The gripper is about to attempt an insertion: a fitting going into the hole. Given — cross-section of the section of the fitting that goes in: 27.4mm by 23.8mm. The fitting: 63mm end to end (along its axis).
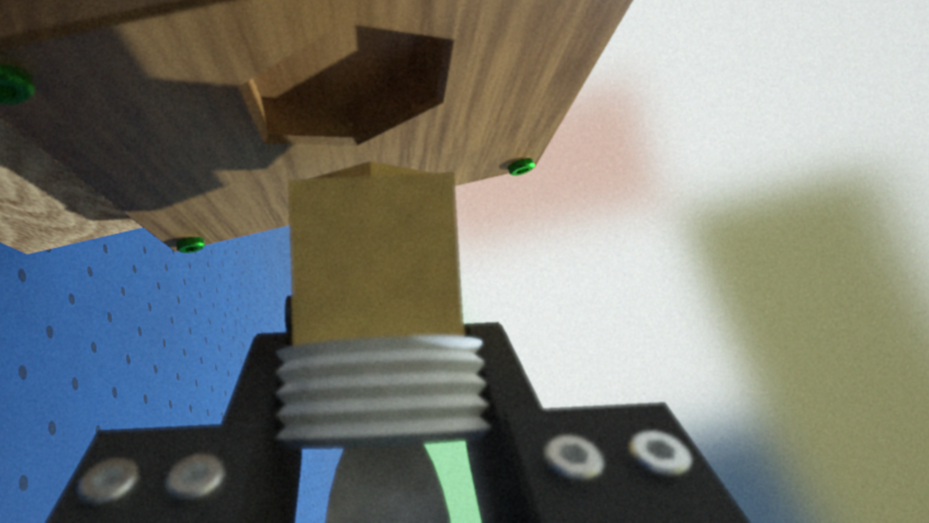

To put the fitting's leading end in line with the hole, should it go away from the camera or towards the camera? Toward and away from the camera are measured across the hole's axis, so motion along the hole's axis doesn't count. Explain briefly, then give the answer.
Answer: Leading end at [371, 193], hole at [351, 95]
Gap along the axis ≈ 9.9 mm
Pushed straight in, it lands at [358, 140]
Its miss has a component of 45.0 px away from the camera
Scale that way ≈ 2.96 px/mm
Offset = 45.0 / 2.96 = 15.2 mm
Answer: Towards
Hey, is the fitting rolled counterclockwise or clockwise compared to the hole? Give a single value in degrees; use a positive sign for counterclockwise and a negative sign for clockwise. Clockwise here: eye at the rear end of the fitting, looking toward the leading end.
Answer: -1
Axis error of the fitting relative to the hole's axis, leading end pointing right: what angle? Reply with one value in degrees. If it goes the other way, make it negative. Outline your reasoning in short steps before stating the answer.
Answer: Leading end at [371, 193]
30 mm back along its center line: [380, 381]
If it were straight, that would be at [418, 375]
The difference has a component of 38.0 px left
At about 6.7 px/mm, that's 38.0 / 6.7 = 5.7 mm
Its rear end leans asin(5.7 / 30) = 11° that way, so its leading end points right
Answer: 11
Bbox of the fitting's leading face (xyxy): [299, 162, 442, 217]
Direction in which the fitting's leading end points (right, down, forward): [-0.05, -0.94, 0.33]
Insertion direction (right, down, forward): [-0.24, -0.92, 0.32]
